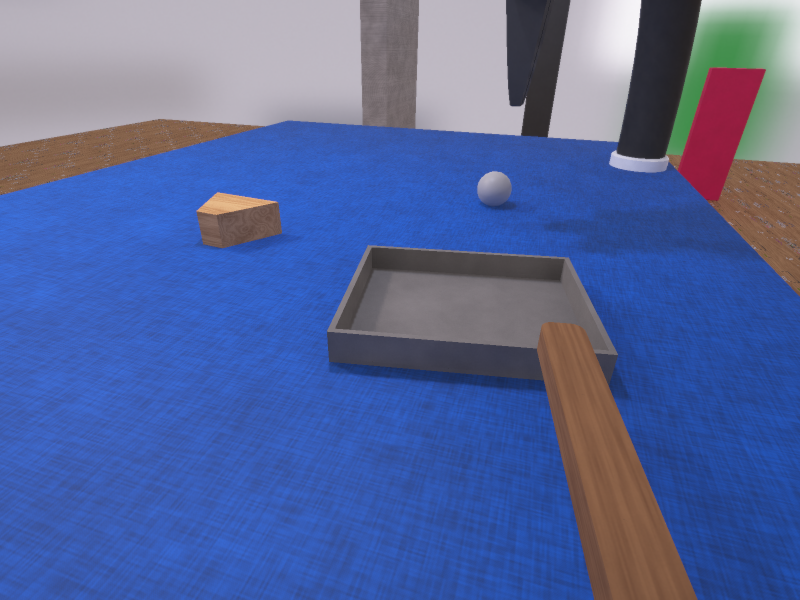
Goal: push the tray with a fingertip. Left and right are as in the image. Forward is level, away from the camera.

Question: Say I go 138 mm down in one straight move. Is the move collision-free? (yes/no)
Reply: no
